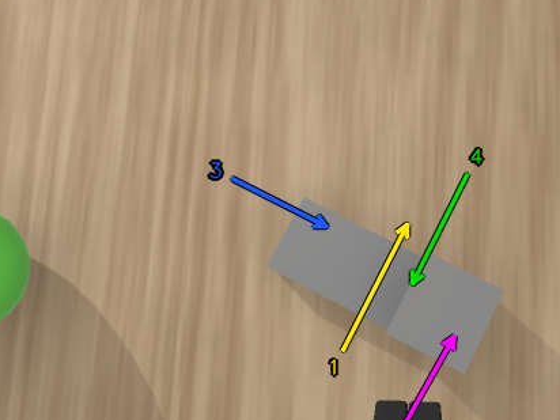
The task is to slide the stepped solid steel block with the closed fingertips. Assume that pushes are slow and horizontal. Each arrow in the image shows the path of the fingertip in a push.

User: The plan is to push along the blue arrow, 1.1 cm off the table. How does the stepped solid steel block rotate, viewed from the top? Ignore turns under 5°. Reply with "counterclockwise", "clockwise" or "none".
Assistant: none
